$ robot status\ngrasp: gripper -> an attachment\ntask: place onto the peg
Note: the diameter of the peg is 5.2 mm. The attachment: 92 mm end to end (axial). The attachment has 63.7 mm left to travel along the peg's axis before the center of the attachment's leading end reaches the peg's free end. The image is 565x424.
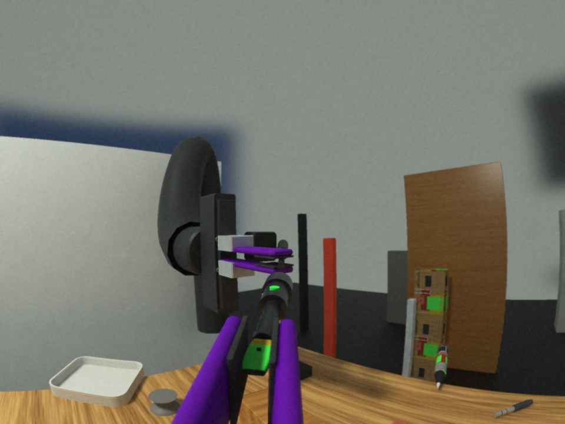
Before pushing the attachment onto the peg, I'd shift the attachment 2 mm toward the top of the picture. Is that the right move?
No. That move goes the wrong way. Swing the attachment's rear end 3 degrees to the right, pivoting on its leading end. Shift the attachment 2 mm toward the bottom of the picture. Then push it straight on.
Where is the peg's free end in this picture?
[280, 266]
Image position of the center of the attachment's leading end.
[279, 285]
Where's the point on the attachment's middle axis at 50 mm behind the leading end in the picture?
[269, 317]
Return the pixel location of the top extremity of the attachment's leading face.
[278, 271]
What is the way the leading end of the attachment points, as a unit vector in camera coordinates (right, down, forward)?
[0.06, -0.01, 1.00]
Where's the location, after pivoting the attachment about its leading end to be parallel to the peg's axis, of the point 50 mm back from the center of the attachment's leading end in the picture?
[275, 317]
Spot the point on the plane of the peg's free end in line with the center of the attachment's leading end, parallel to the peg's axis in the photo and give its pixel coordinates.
[281, 263]
